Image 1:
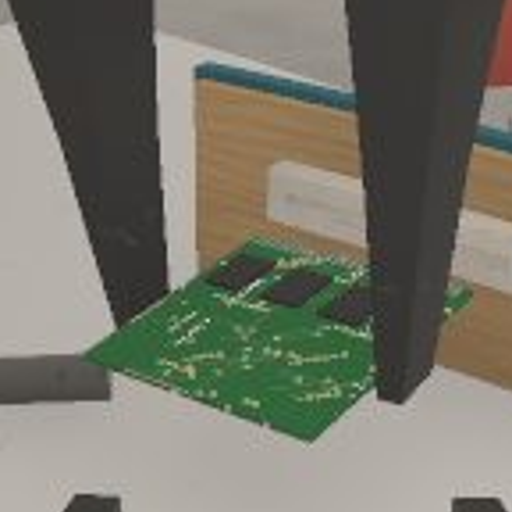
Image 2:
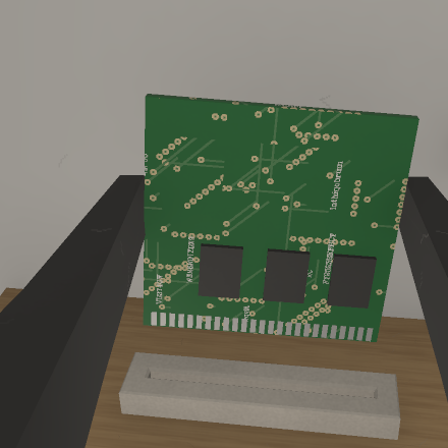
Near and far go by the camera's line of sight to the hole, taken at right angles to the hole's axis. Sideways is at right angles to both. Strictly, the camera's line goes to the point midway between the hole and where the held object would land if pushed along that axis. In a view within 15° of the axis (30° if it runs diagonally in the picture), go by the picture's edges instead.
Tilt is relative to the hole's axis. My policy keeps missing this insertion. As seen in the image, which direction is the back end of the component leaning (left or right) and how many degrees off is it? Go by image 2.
Right, 4.9 degrees
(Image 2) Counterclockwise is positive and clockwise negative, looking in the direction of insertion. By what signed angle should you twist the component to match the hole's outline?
-5.6°
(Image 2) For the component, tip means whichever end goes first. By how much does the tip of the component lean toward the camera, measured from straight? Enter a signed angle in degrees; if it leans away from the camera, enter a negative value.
3.3°
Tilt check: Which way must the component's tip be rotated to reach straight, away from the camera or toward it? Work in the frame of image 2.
The tip must be rotated 3.3° away from the camera.
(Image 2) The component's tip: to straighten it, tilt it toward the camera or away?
Away, by 3.3°.
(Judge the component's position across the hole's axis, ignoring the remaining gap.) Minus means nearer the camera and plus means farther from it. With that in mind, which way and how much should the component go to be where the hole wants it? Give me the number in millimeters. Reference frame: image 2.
-1.8 mm
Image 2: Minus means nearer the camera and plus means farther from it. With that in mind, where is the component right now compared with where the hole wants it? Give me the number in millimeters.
+1.8 mm
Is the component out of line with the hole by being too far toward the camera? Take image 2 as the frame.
No
